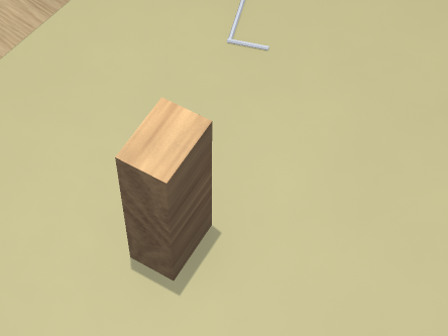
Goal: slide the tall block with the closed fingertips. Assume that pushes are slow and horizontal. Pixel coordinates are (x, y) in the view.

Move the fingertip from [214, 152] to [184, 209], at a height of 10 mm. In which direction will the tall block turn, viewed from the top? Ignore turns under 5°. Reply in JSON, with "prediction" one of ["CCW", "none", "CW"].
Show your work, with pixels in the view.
In the view, it goes mostly down.
The center of mass is at [168, 194]. Projected to the push's height, it's at [170, 232].
The push's line passes through the center of mass.
Pushing down, through the center of mass, slides it with almost no turn.
Answer: {"prediction": "none"}
